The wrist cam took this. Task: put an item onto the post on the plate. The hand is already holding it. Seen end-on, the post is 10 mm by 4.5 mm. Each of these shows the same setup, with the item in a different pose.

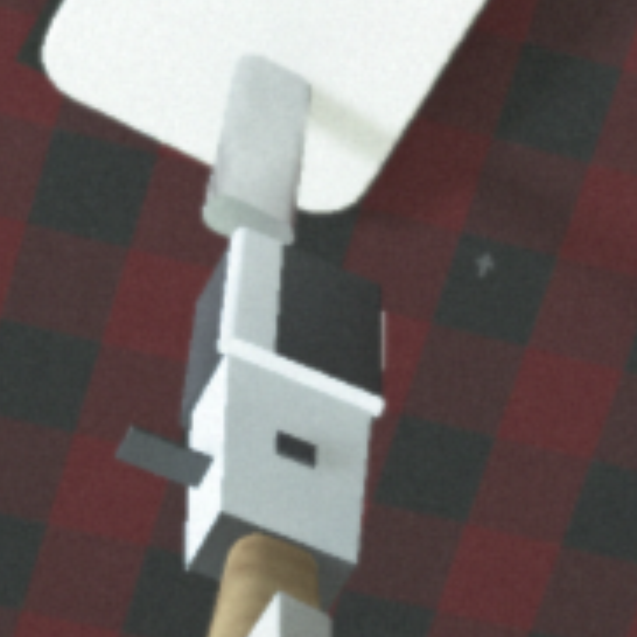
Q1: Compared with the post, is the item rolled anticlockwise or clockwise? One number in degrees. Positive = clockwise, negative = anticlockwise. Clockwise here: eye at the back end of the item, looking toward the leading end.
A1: -2.0

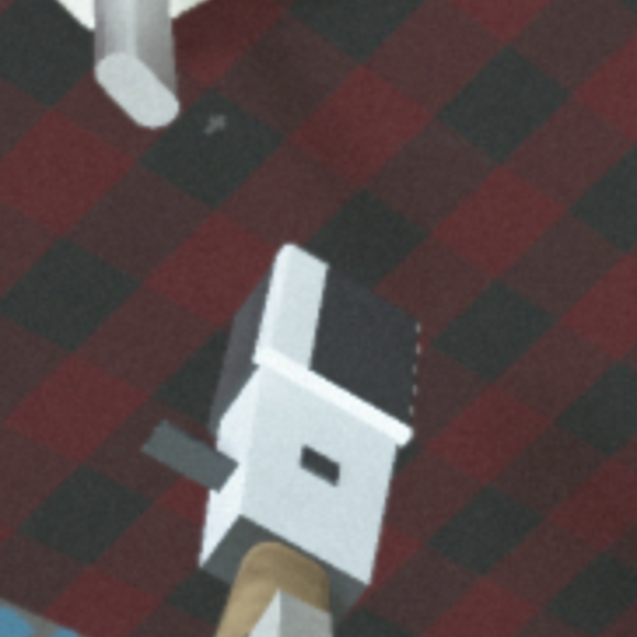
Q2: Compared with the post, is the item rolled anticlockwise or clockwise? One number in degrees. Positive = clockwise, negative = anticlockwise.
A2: -25.4

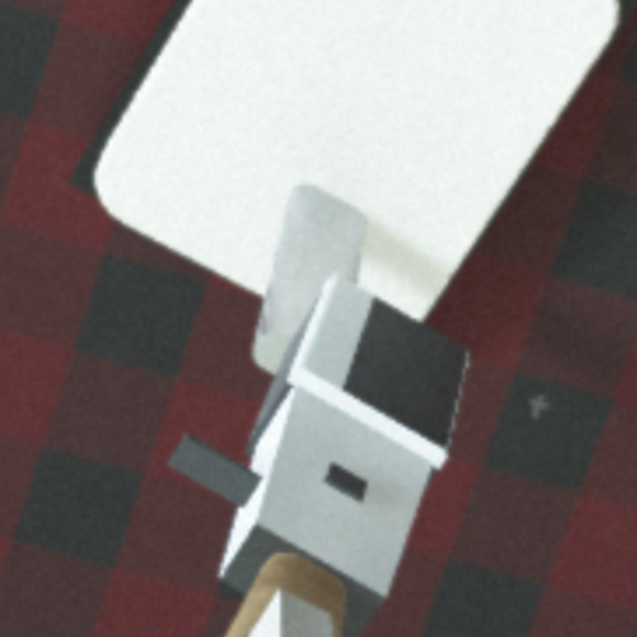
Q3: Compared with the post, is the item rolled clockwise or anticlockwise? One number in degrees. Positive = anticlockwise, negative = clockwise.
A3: 0.8
